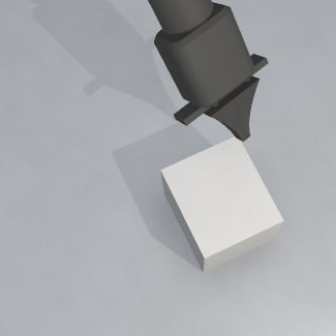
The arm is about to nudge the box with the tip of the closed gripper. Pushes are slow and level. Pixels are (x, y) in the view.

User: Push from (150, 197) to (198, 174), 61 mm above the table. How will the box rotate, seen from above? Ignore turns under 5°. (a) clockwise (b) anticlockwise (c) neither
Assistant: a
